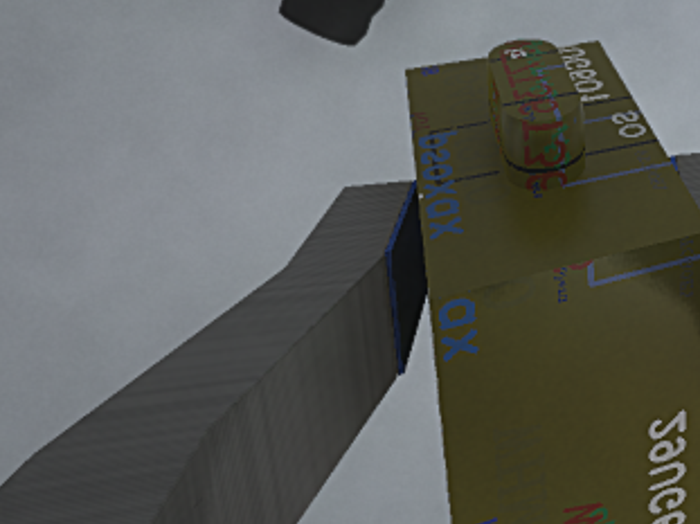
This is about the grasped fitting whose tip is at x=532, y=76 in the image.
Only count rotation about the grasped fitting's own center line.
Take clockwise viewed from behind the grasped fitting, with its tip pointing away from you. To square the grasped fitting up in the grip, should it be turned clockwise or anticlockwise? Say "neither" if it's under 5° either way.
anticlockwise

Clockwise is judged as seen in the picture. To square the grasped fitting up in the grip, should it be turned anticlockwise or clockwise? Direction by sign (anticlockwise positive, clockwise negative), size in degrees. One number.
-13
